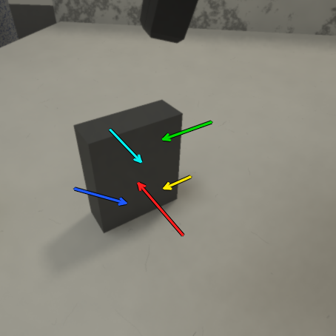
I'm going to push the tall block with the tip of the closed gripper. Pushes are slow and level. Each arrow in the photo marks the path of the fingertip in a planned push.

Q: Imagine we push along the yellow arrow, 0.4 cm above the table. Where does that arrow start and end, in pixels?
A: From [190, 176] to [164, 188]

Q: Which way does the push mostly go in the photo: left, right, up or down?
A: left

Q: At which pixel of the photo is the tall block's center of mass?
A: [132, 167]

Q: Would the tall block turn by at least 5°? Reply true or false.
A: false
